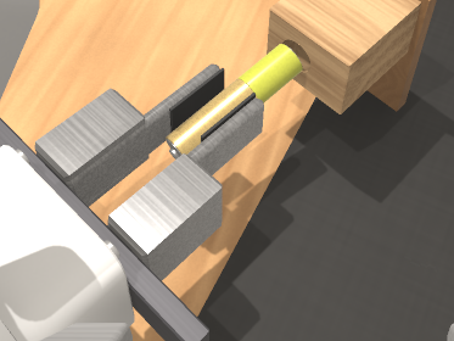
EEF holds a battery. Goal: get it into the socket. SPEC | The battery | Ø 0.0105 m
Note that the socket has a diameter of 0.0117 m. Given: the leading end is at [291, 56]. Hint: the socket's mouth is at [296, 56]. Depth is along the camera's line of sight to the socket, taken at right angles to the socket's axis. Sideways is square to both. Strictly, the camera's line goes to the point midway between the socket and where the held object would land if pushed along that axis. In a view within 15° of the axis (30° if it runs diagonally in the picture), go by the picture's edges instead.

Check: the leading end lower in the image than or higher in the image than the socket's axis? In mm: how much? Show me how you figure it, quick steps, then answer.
Leading end at [291, 56], socket at [296, 56]
Gap along the axis ≈ 1.2 mm
Pushed straight in, it lands at [294, 54]
Its miss has a component of 2.3 px up in the image
Scale that way ≈ 3.33 px/mm
Offset = 2.3 / 3.33 = 0.7 mm
Answer: Higher, 0.7 mm
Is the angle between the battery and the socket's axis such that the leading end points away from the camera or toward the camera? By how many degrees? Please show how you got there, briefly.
If it were straight, the battery would be seen about 59° from end-on
It's seen about 72° from end-on
Its tail end leans 72 - 59 = 13° away from the camera, so its leading end points toward the camera
Answer: Toward, 13 degrees
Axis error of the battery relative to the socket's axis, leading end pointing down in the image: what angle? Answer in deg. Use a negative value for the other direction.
0
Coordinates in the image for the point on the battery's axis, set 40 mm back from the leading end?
[187, 143]
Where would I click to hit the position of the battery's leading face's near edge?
[295, 53]
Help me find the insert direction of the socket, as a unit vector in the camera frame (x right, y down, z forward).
[0.67, -0.51, 0.55]
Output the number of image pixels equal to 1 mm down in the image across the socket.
3.3
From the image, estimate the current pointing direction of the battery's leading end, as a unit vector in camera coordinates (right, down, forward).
[0.73, -0.58, 0.36]
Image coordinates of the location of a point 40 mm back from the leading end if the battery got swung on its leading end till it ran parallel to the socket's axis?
[193, 137]
